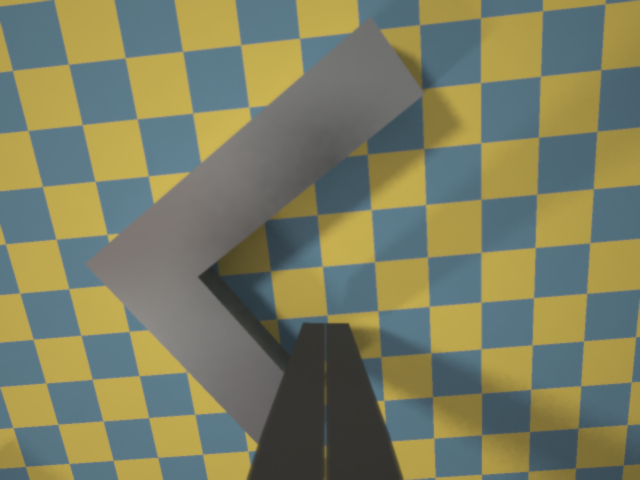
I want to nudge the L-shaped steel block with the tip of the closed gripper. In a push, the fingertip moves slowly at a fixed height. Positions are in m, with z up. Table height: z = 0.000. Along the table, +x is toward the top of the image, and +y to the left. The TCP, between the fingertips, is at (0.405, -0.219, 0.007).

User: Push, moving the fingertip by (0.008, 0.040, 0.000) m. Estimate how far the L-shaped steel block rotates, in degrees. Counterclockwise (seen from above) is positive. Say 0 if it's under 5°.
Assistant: -22
